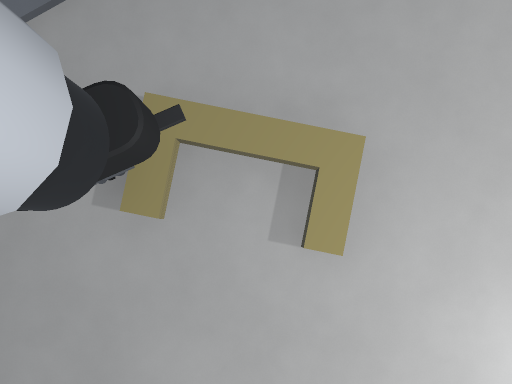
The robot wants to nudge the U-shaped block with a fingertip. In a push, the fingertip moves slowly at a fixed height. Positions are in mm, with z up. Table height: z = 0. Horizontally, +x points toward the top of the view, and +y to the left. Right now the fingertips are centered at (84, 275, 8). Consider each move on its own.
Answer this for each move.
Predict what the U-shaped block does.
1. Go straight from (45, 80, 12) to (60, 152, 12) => It slides, and turns clockwise by about 10° (seen from above).
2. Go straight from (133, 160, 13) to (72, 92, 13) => It slides, and turns clockwise by about 15° (seen from above).
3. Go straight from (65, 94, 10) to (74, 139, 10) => It slides along with almost no turn.
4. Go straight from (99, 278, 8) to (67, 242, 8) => It slides, and turns counterclockwise by about 15° (seen from above).
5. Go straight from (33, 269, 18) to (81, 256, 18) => It slides, and turns clockwise by about 15° (seen from above).
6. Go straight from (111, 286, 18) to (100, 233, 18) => It slides along with almost no turn.
